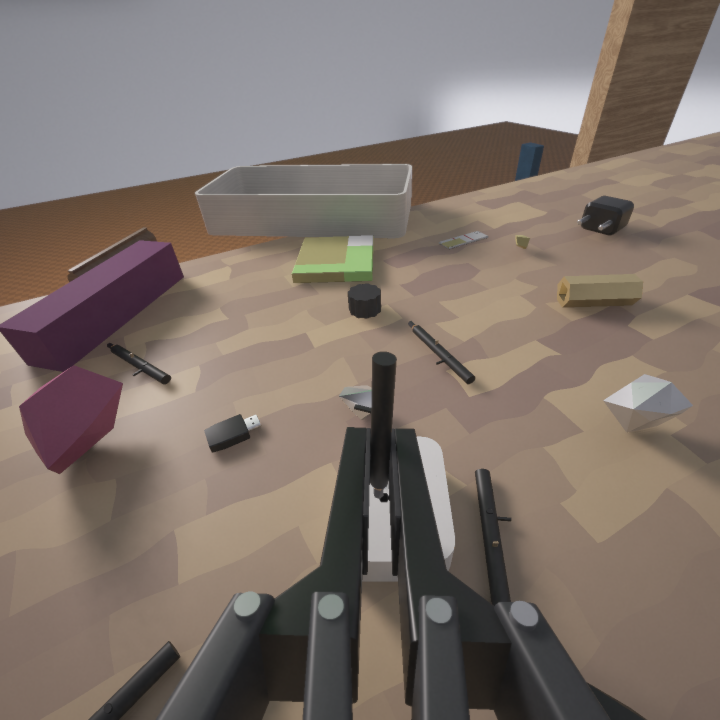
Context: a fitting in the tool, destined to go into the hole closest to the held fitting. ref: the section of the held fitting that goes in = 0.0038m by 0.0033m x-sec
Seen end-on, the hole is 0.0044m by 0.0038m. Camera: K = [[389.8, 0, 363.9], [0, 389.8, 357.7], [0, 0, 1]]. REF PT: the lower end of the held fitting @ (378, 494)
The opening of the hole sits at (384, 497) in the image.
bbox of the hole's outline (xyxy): [378, 493, 389, 502]
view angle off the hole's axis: 30 degrees
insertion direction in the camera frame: [0.05, 0.76, 0.64]
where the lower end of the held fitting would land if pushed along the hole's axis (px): (378, 504)
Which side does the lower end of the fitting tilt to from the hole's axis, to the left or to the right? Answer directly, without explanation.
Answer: left
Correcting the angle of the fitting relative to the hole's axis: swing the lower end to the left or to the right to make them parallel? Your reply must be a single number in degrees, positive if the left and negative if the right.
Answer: -3
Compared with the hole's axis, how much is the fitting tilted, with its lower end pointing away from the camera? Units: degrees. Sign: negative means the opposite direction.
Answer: -1
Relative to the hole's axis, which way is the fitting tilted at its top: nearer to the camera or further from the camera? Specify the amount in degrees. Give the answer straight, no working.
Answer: 1 degree further
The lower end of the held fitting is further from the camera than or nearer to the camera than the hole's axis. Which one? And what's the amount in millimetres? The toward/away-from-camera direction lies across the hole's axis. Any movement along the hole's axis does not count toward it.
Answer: 2.9 mm nearer
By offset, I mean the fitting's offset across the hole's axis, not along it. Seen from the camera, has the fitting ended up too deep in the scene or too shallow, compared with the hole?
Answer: Too shallow
